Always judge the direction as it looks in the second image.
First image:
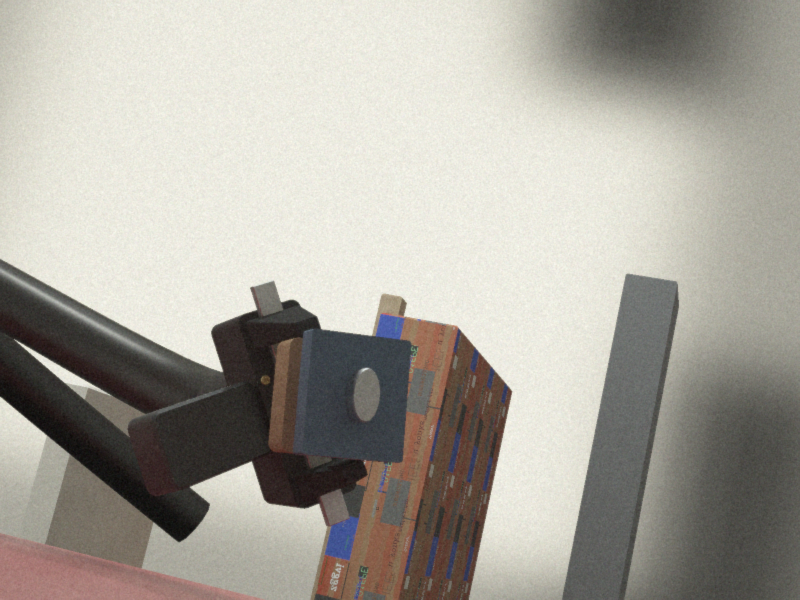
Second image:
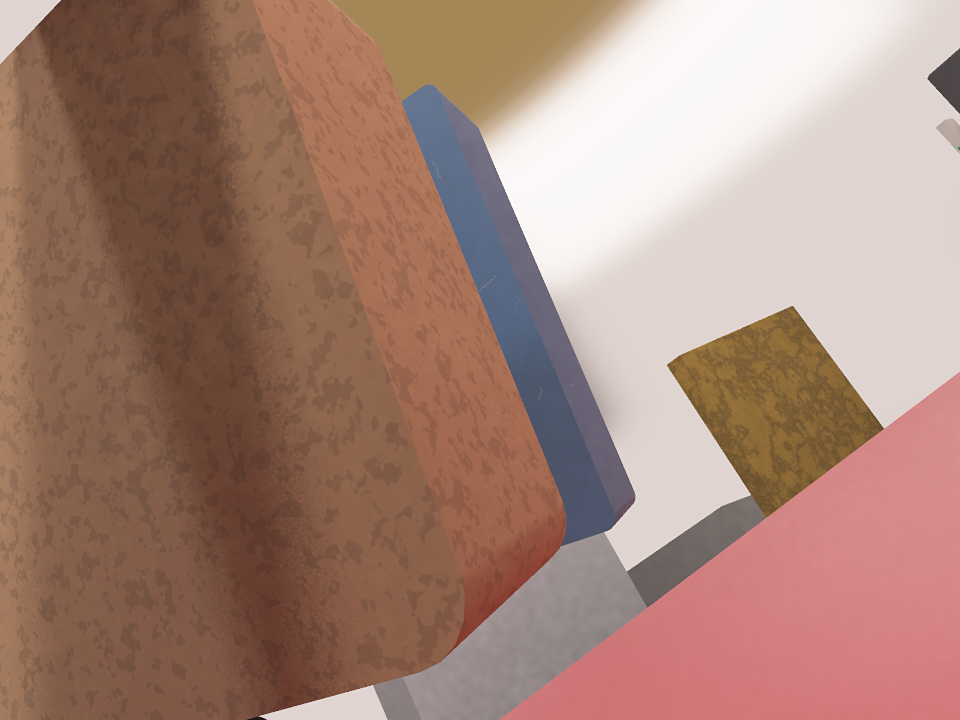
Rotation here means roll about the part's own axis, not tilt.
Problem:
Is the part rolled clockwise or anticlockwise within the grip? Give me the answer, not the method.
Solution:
Anticlockwise
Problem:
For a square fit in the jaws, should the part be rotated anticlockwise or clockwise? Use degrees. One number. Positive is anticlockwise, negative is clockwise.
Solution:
-24
